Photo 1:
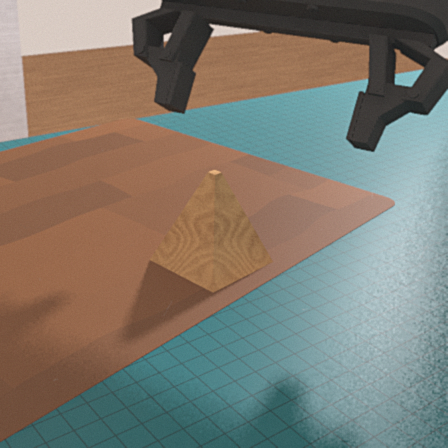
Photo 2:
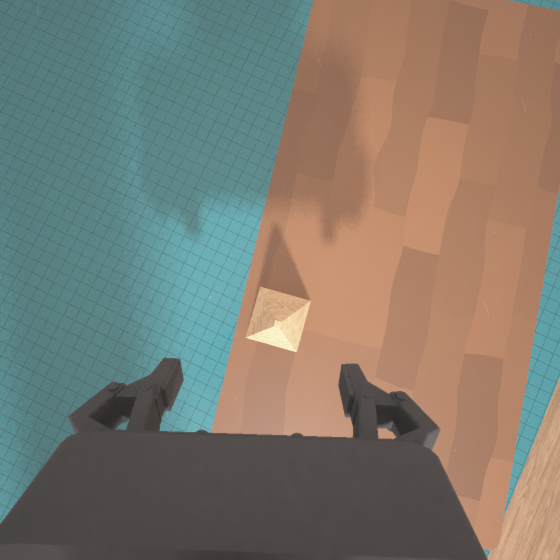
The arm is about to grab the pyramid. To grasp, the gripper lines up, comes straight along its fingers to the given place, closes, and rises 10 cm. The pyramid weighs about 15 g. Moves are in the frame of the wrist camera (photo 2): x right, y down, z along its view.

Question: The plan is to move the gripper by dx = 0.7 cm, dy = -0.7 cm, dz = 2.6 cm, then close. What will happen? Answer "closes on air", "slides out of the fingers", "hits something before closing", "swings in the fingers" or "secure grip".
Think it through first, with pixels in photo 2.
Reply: Open fingertips: (207, 345) and (341, 349)
Their height above the table: 3.4 cm
Way in: clear.
Between the pads: nothing. They close 0.4 cm short of it.
Answer: closes on air
